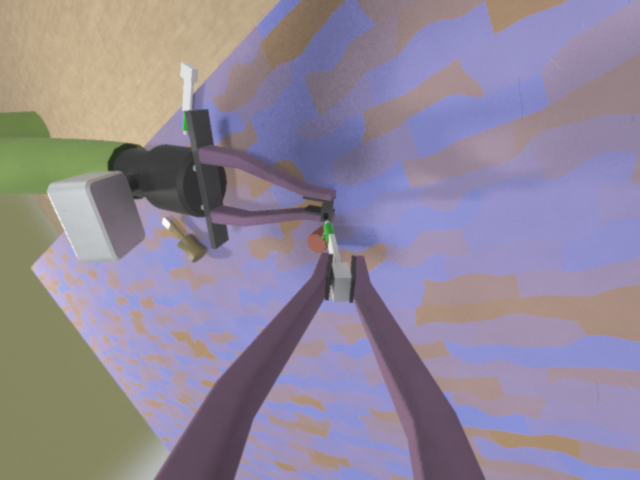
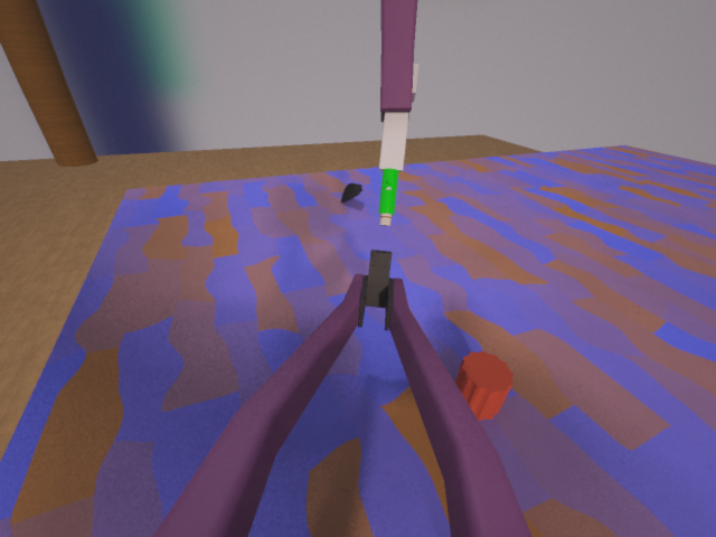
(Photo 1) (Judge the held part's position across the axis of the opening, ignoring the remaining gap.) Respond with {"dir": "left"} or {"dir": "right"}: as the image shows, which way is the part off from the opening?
{"dir": "right"}
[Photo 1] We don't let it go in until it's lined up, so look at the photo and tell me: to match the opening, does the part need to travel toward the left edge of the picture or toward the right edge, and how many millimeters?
Toward the left edge, 2 mm
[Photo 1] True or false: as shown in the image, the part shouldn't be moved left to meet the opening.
False
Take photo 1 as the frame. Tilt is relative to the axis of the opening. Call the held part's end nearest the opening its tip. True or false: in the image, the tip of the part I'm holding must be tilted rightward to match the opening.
True
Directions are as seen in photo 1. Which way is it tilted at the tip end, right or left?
left
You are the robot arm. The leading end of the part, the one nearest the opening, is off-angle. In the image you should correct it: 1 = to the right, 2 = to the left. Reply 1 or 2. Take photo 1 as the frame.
1
